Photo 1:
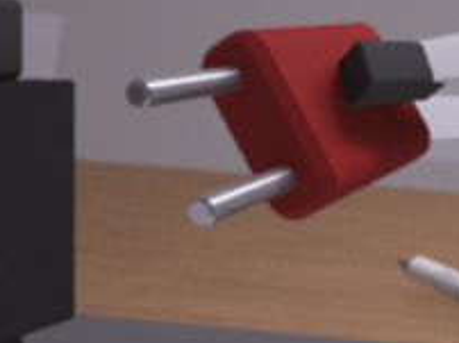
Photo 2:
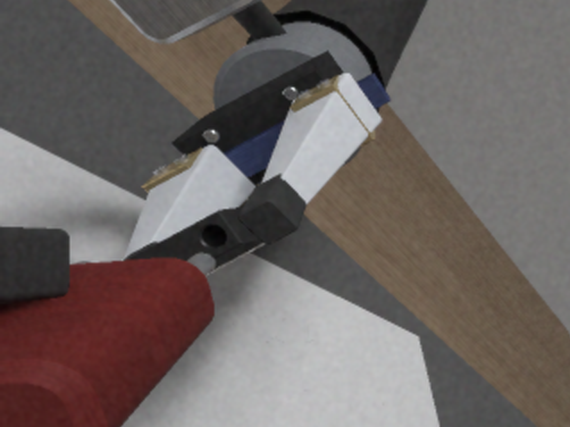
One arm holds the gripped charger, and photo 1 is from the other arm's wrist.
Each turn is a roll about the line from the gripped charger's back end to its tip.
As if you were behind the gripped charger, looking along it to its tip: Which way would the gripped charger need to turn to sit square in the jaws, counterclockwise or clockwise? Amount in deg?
Clockwise, 5 degrees

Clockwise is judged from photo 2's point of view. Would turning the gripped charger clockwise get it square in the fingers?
Yes

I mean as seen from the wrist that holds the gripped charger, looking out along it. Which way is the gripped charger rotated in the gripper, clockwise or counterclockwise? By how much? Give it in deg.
Counterclockwise, 5 degrees

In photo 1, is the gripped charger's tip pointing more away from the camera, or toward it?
Toward
